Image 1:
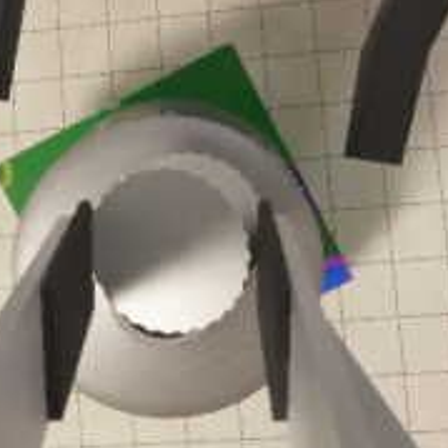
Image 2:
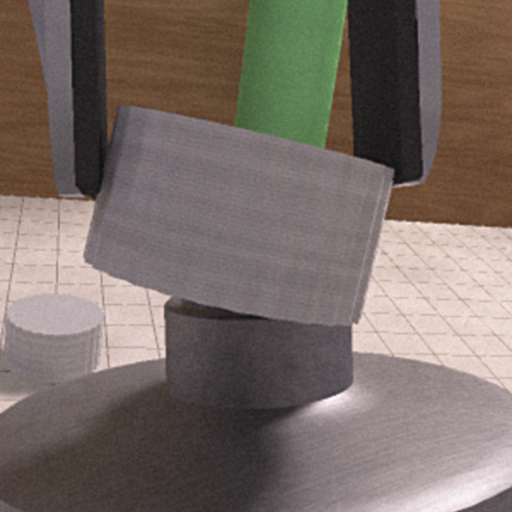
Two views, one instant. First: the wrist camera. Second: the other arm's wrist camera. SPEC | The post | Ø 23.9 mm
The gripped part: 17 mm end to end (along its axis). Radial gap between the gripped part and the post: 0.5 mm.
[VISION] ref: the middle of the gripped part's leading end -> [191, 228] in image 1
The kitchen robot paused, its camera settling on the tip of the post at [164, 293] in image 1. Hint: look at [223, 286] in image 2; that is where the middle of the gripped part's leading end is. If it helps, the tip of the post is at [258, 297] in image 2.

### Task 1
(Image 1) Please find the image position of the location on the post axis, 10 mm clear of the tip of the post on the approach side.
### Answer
[162, 310]
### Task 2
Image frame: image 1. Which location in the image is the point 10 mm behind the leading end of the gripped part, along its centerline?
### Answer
[176, 241]
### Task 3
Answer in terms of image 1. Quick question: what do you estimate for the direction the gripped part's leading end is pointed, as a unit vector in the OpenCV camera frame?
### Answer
[0.25, -0.14, 0.96]
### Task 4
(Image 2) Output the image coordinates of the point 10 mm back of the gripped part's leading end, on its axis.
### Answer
[243, 198]
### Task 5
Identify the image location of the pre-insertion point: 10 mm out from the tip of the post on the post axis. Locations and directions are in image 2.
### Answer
[256, 219]
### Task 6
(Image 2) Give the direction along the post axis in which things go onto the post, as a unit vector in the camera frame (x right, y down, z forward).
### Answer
[0.02, 1.00, 0.05]
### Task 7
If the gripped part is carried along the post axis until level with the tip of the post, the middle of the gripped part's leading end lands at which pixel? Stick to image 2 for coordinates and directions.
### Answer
[224, 323]
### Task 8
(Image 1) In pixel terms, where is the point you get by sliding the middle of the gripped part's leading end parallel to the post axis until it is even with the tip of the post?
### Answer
[191, 223]
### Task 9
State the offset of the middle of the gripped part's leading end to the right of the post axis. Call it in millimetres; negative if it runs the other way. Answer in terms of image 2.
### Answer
-4.1
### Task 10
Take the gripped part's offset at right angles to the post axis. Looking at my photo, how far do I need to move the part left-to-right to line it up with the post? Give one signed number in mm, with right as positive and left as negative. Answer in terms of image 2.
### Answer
+4.1 mm
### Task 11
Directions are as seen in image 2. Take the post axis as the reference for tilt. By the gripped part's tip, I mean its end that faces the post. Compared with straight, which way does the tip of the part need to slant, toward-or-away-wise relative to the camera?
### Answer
Away from the camera
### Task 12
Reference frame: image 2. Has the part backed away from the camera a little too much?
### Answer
No
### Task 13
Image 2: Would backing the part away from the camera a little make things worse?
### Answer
No
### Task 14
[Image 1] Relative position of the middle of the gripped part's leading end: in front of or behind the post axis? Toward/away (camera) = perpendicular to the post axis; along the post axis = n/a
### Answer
In front
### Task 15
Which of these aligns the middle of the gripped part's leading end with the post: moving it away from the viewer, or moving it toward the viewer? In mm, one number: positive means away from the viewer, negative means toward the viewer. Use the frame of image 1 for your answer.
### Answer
+15.5
